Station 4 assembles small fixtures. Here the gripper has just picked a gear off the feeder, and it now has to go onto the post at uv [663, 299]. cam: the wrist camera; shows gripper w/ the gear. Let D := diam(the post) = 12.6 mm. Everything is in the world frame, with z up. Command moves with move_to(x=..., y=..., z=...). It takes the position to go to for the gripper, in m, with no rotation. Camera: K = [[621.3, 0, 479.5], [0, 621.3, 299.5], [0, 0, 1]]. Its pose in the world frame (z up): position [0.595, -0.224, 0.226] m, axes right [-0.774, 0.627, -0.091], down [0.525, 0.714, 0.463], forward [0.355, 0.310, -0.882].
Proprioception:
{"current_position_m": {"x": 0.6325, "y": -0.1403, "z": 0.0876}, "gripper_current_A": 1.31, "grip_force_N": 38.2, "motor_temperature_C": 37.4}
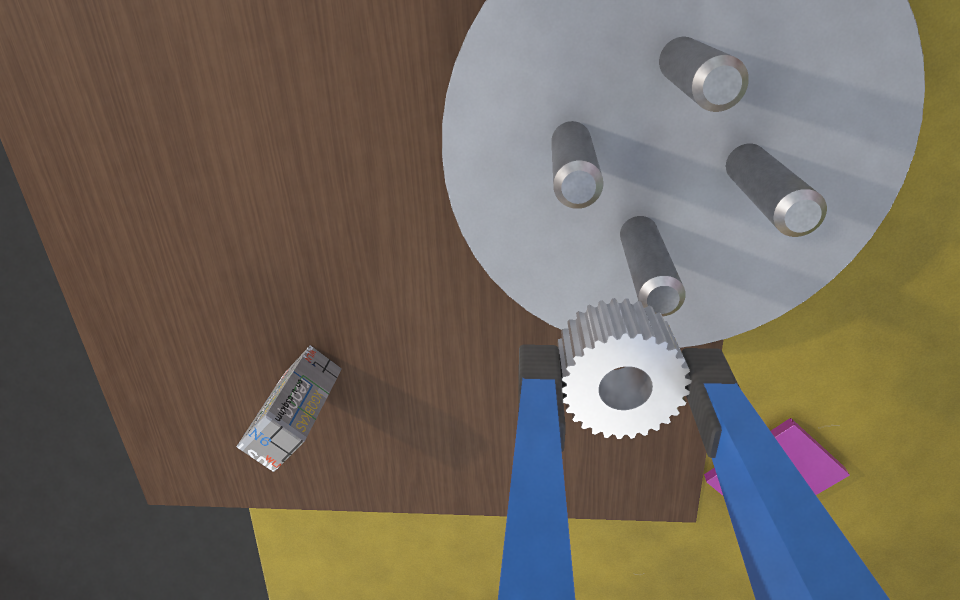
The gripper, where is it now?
{"x": 0.6325, "y": -0.1403, "z": 0.0876}
